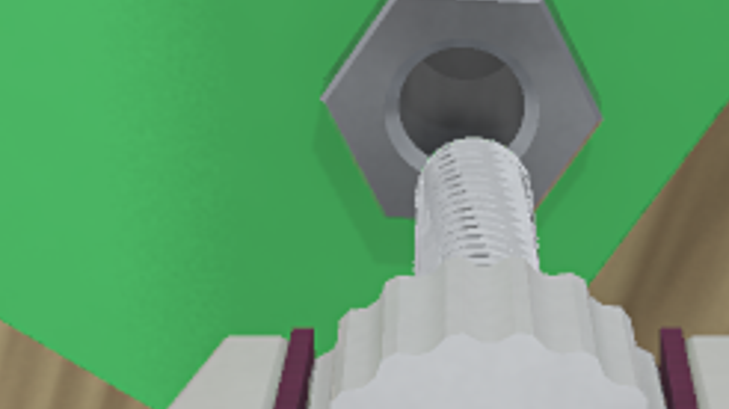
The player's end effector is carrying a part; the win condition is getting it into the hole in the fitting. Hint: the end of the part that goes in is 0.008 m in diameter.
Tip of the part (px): (473, 187)
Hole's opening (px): (461, 111)
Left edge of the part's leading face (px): (417, 186)
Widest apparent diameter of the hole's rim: 127 px
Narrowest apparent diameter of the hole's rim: 118 px
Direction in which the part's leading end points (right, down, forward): [-0.04, -0.29, 0.96]
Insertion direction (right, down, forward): [0.00, -0.27, 0.96]
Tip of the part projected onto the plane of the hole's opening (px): (475, 126)
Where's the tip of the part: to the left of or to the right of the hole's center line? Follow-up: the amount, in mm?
1.1 mm right
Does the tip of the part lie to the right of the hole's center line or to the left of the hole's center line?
Right
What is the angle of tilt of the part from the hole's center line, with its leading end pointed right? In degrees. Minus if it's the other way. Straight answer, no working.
-2
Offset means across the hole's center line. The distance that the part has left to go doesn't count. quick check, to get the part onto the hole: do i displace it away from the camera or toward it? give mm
toward the camera, 1.2 mm
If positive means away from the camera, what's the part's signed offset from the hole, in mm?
+1.2 mm
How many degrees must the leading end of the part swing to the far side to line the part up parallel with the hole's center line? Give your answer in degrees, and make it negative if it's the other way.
1
